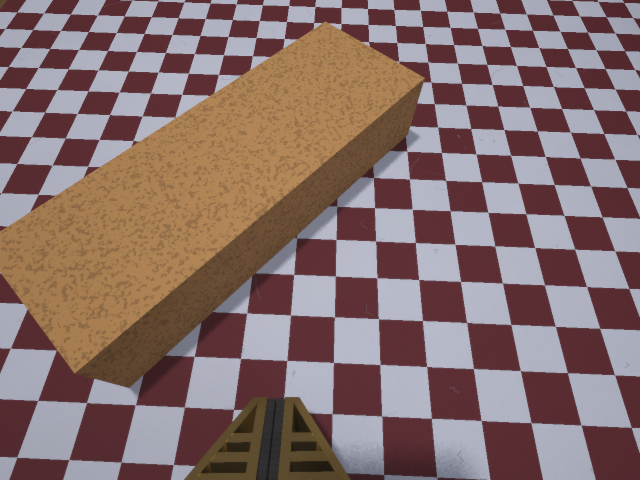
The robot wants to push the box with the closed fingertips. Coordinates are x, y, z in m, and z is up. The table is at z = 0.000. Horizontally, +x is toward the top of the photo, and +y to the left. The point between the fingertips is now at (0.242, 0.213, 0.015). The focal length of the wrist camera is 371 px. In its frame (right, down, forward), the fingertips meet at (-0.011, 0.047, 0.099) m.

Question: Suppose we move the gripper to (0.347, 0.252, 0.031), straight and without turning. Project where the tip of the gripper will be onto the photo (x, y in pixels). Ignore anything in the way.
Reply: (180, 91)

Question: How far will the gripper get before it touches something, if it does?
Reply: About 0.039 m
